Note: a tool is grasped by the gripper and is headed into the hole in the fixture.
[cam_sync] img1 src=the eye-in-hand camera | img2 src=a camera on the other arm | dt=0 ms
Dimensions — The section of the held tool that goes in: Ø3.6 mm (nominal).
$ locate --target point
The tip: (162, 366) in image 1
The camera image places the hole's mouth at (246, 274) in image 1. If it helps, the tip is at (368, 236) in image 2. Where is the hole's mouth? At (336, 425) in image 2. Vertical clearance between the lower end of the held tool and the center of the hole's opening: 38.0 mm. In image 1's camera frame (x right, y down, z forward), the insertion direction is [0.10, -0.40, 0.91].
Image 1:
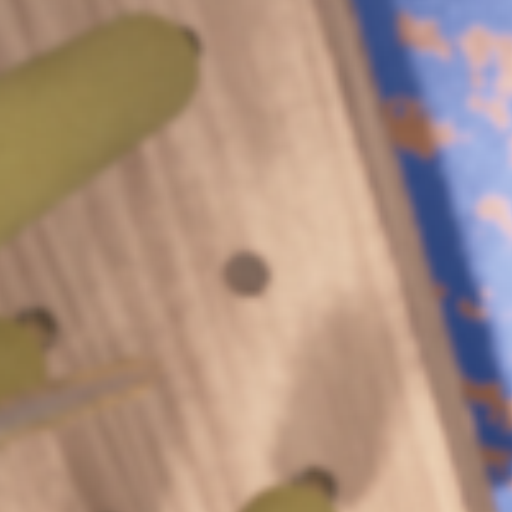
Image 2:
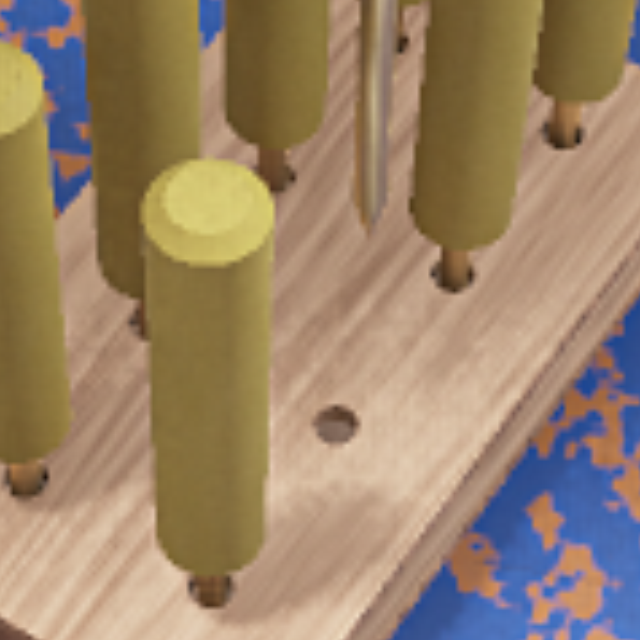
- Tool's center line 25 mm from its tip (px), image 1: (20, 415)
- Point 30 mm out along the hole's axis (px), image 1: (175, 359)
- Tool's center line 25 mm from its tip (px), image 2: (376, 47)
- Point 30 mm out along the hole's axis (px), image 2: (345, 281)
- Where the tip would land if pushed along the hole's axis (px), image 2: (355, 422)
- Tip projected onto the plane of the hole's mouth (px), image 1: (255, 256)
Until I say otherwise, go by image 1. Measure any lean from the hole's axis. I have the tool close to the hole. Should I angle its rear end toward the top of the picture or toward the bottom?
Bottom
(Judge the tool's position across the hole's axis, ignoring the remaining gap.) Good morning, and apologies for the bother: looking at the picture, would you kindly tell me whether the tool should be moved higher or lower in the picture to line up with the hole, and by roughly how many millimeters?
Lower, by 1.9 mm
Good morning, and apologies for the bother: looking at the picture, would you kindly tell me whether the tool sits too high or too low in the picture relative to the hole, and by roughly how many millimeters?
Too high, by 1.9 mm
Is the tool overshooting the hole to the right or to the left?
right
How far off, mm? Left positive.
-1.1 mm
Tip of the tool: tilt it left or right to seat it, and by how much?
Left by 11°
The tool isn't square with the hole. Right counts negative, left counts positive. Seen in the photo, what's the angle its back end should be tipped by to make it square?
-11°
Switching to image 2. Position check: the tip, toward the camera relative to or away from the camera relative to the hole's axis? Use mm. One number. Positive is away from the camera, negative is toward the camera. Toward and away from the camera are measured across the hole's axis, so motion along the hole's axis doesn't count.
0.6
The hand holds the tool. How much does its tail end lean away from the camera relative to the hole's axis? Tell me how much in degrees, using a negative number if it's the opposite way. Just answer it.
14
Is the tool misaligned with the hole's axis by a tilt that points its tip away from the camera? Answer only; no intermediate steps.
No
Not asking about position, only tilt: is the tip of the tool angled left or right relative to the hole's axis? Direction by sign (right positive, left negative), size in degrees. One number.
1
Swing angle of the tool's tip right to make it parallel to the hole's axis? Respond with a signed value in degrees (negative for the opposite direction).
-1
